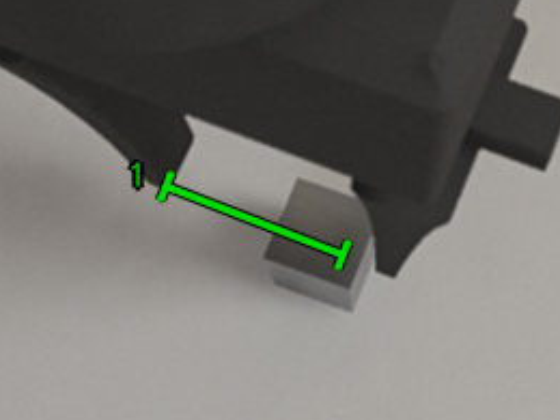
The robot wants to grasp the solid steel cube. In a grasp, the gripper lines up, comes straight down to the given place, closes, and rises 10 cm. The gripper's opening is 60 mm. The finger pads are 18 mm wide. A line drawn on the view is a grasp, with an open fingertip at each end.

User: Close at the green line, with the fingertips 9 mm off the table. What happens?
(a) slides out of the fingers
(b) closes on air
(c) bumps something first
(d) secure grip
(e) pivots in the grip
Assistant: c
